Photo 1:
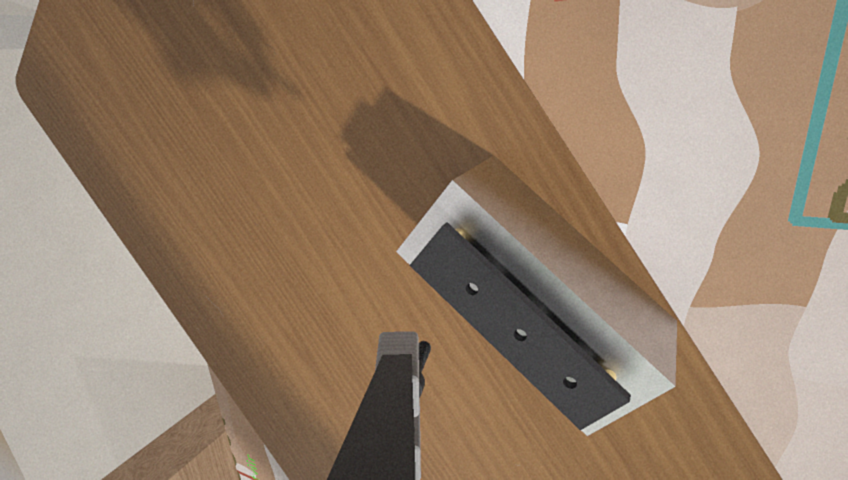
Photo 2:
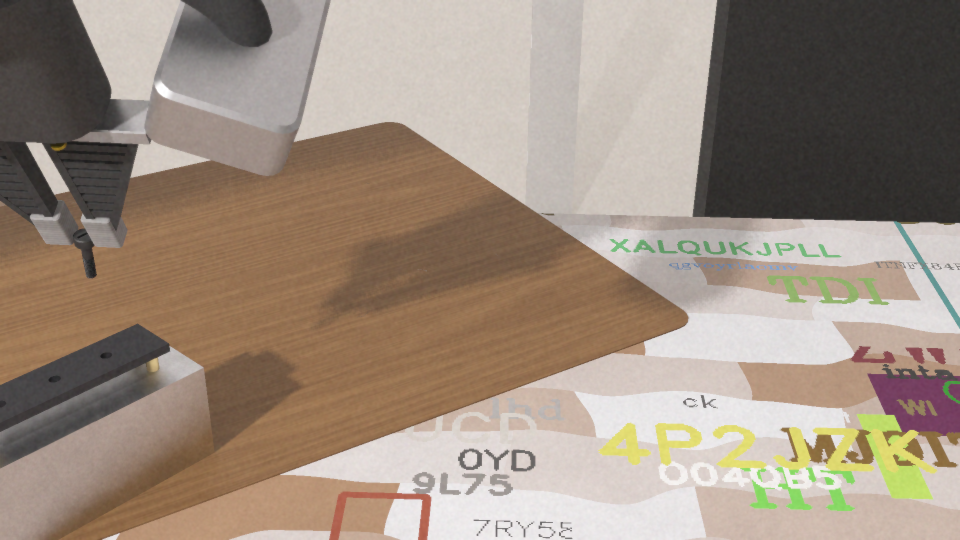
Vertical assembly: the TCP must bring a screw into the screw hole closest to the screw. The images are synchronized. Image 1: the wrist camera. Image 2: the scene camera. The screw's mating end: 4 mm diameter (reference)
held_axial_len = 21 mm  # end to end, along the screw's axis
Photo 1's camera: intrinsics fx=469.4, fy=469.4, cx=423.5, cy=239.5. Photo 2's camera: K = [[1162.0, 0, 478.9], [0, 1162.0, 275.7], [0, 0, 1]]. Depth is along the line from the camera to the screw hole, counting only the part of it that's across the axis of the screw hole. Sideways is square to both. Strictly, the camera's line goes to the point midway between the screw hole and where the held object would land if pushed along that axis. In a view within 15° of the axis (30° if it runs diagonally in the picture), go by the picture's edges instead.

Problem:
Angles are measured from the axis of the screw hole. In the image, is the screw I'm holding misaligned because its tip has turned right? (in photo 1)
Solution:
No

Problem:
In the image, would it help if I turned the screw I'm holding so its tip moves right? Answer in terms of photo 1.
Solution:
Yes

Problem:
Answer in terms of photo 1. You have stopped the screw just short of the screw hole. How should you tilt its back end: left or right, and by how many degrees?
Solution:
Left, 9°

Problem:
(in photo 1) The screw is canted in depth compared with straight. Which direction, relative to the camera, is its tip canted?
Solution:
Away from the camera
